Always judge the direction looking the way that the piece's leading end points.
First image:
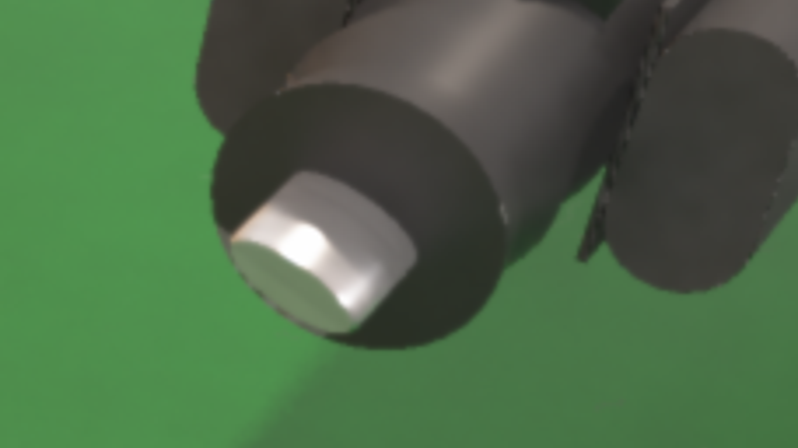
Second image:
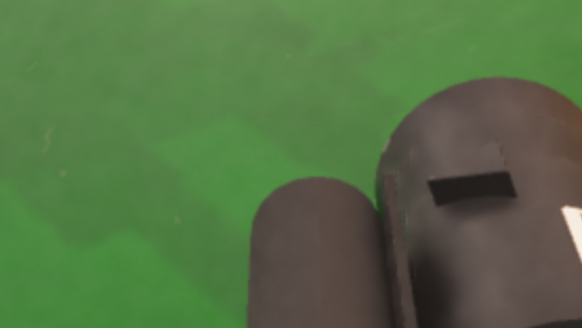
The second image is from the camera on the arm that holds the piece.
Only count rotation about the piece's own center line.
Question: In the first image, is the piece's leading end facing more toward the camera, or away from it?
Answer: Toward

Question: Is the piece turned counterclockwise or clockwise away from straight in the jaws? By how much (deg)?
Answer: Counterclockwise, 19.5 degrees

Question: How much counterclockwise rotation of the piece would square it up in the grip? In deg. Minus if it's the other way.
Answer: -19.5
